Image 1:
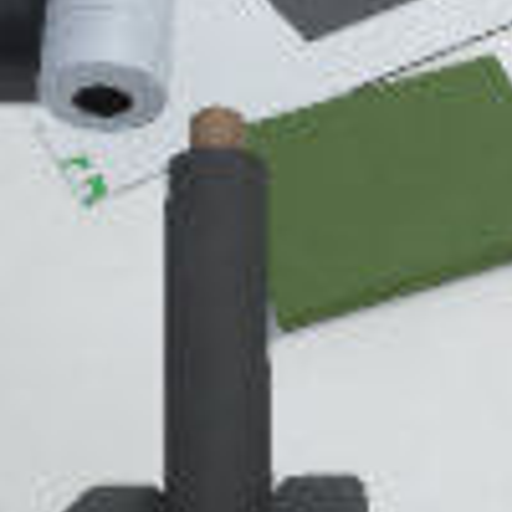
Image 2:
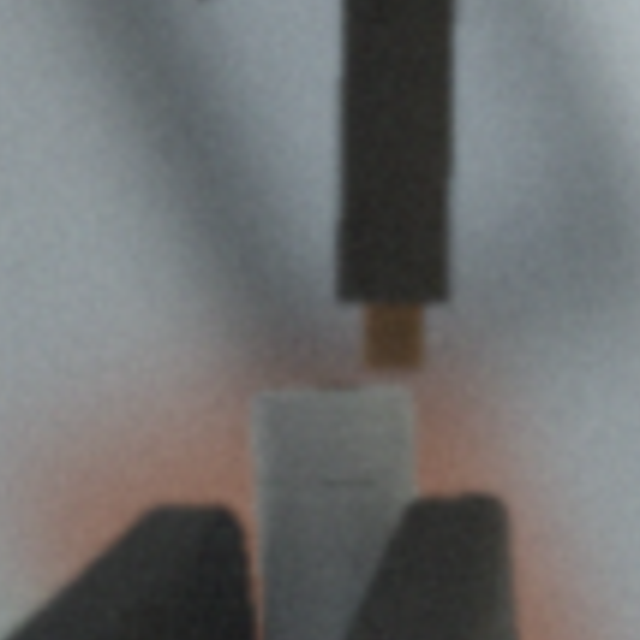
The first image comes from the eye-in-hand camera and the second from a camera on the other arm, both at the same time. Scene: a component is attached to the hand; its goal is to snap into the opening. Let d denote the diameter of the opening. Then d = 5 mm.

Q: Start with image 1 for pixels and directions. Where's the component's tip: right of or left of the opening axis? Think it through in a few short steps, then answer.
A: Leading end at x=217, y=118, opening at x=102, y=101
Gap along the axis ≈ 1.0 mm
Pushed straight in, it lands at x=217, y=107
Its miss has a component of 115.2 px right
Scale that way ≈ 12.11 px/mm
Offset = 115.2 / 12.11 = 9.5 mm
Answer: Right

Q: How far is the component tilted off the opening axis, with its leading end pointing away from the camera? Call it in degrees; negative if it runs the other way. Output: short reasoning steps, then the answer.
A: Leading end at x=217, y=118
30 mm back along its center line: x=217, y=474
If it were straight, that would be at x=209, y=469
The difference has a component of 4.7 px farther from the camera
At about 4.27 px/mm, that's 4.7 / 4.27 = 1.1 mm
Its rear end leans asin(1.1 / 30) = 2° that way, so its leading end points closer to the camera
Answer: -2

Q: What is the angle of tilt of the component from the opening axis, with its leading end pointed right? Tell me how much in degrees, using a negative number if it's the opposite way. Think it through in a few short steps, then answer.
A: Leading end at x=217, y=118
30 mm back along its center line: x=217, y=474
If it were straight, that would be at x=209, y=469
The difference has a component of 8.6 px right
At about 13.36 px/mm, that's 8.6 / 13.36 = 0.6 mm
Its rear end leans asin(0.6 / 30) = 1° that way, so its leading end points left
Answer: -1

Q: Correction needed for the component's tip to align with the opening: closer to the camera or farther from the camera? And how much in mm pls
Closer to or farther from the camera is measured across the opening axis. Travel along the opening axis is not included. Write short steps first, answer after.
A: Image 1: leading end at x=217, y=118, opening at x=102, y=101
Image 2: leading end at x=392, y=368, opening at x=331, y=390
Let g be the gap along the axis, d the offset away from image 1's camera, and s the offset to the right in image 1
s ≈ 9.5 mm
In image 1 it looks 0.7 mm out along the axis: 0.86 g + 0.52 d - 0.02 s = 0.7
In image 2 it looks 4.4 mm across the axis (right is positive): 0.89 d + 0.46 s = 4.4
Solving: g = 1.0 mm, d = 0.0 mm
Answer: 0.0 mm
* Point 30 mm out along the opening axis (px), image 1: x=82, y=451
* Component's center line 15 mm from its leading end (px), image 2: x=395, y=159
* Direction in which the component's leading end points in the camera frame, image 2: [-0.01, 1.00, -0.02]
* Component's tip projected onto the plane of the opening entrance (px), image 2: x=393, y=383
